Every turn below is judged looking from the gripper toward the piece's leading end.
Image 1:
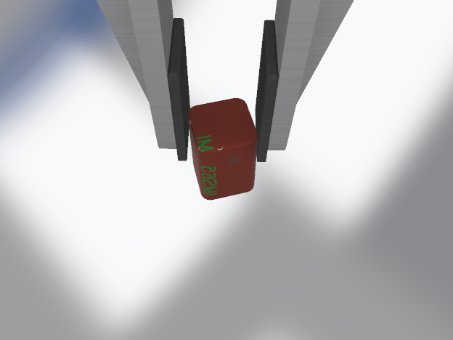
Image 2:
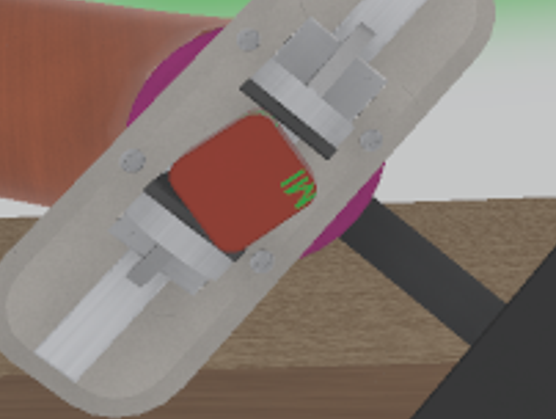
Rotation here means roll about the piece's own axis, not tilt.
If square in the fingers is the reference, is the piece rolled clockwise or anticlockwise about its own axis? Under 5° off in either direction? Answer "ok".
Anticlockwise

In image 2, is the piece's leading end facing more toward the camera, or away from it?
Toward
